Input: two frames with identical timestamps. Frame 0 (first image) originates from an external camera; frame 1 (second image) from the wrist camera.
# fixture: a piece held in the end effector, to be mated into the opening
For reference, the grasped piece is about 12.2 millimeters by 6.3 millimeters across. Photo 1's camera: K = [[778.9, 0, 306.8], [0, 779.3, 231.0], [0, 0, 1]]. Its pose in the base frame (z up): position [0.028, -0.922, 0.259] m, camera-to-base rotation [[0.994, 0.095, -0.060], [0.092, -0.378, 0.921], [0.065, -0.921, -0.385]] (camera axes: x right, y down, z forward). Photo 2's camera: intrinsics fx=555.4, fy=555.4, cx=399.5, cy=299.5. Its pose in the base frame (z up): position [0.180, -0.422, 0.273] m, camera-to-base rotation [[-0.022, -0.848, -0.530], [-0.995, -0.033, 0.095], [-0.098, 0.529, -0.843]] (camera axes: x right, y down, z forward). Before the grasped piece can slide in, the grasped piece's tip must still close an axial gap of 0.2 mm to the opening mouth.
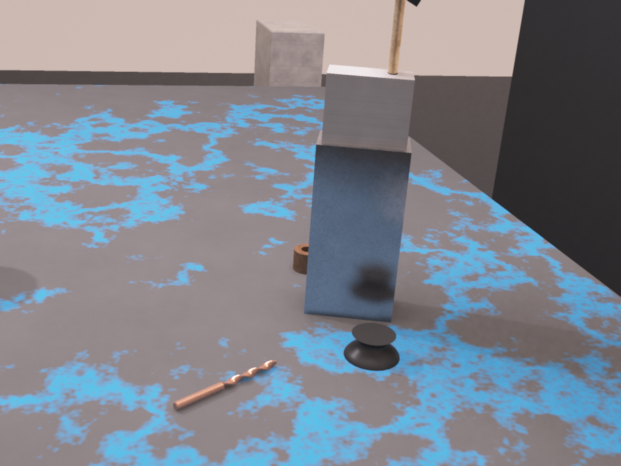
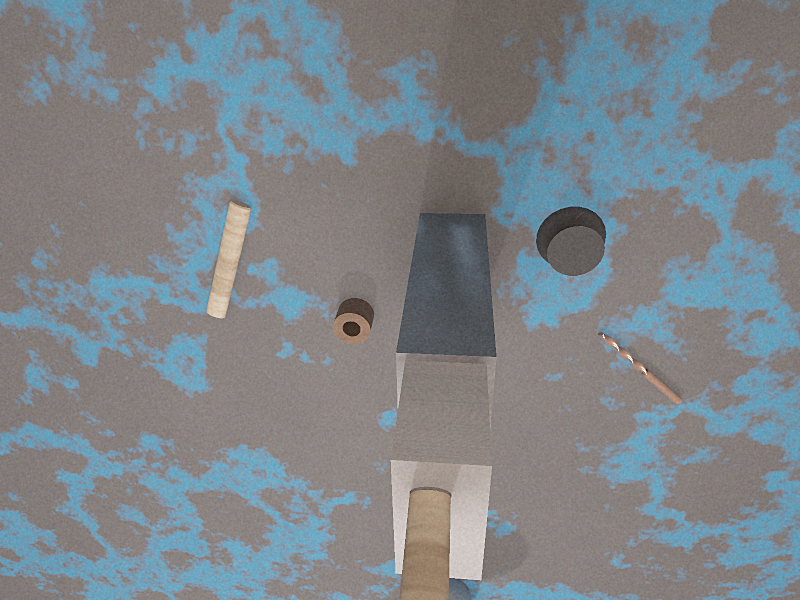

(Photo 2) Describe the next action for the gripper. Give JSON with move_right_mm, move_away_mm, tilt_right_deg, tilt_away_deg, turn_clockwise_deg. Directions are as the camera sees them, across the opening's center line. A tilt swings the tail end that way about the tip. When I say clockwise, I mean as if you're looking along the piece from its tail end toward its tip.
{"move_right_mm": 0.1, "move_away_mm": -0.1, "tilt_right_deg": 0, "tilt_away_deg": 0, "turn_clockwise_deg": 0}
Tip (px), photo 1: (392, 72)
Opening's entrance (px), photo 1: (392, 73)
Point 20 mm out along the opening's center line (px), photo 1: (396, 41)
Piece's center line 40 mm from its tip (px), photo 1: (399, 8)
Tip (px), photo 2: (430, 494)
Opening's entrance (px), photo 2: (430, 494)
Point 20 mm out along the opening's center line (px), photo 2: (426, 556)
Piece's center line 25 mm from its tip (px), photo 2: (425, 574)
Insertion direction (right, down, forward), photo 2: [0.10, -0.53, 0.84]
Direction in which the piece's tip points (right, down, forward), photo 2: [0.09, -0.53, 0.84]
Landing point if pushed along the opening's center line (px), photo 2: (430, 494)
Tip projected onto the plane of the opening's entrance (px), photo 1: (392, 73)
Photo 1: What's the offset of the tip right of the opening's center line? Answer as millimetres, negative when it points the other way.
-0.1
